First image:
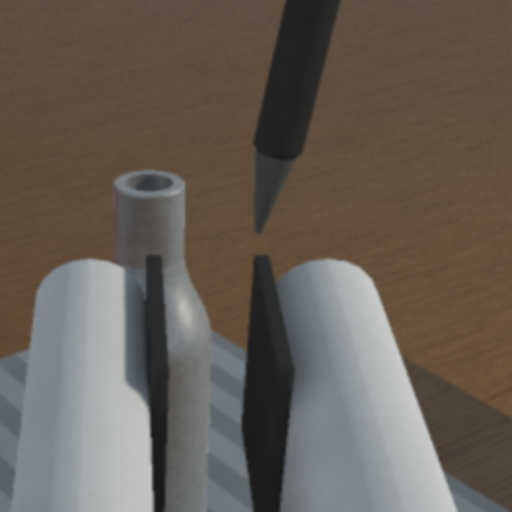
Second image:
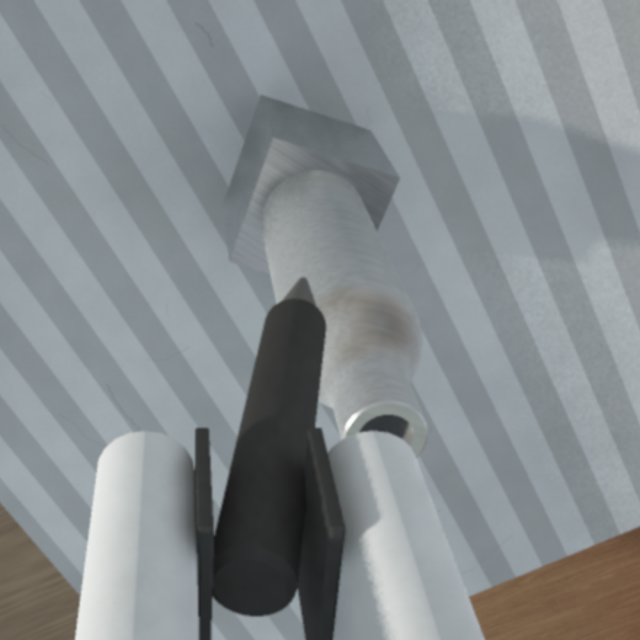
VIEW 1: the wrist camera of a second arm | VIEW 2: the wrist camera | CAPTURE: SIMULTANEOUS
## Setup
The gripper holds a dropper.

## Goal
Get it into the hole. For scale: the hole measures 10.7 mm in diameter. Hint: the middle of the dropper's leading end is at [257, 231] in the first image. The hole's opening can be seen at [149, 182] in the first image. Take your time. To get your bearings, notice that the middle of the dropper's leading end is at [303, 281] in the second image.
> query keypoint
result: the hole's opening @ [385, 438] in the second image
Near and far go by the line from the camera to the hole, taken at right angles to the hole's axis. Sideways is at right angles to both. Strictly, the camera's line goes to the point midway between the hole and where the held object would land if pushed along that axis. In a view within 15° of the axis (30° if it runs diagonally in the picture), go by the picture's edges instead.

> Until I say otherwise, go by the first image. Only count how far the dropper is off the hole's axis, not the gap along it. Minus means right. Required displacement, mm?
22.8 mm

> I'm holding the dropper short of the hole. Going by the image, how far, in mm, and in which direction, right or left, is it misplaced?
22.8 mm, right

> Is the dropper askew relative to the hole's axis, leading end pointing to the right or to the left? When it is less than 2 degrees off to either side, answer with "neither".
Left

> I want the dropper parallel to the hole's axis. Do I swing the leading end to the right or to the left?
Right

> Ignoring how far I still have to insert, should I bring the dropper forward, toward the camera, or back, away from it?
I should bring it back.

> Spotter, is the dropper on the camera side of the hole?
Yes

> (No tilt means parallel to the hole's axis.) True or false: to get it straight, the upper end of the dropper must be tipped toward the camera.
True

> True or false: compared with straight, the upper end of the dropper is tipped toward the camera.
False

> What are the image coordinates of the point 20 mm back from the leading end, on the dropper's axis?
[280, 135]

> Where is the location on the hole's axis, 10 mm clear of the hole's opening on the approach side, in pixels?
[149, 139]

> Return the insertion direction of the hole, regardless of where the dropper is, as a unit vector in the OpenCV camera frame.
[0.01, 0.90, 0.43]

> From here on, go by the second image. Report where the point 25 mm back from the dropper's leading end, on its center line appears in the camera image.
[291, 349]

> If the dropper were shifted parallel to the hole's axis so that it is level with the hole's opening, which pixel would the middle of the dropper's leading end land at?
[302, 277]

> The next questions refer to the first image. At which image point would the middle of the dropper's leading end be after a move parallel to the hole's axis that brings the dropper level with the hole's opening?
[257, 238]
